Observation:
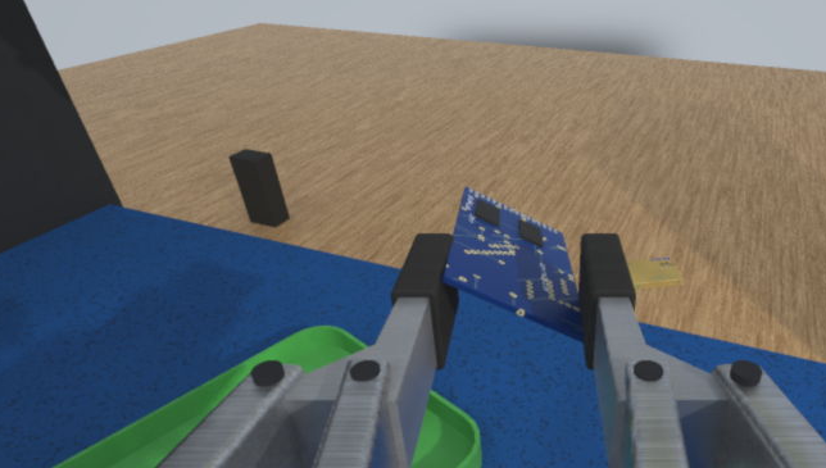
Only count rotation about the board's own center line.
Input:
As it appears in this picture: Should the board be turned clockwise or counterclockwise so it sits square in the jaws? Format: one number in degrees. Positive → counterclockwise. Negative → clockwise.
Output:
27.8
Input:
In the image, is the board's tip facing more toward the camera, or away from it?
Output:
away
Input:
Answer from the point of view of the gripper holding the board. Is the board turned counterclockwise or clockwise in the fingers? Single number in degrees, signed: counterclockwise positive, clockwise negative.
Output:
-27.8
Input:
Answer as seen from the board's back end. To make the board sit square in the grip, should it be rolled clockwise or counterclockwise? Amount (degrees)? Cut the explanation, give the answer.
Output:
27.8° counterclockwise
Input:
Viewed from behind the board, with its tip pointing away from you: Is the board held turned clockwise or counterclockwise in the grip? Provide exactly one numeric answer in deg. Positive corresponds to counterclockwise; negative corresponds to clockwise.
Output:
-27.8
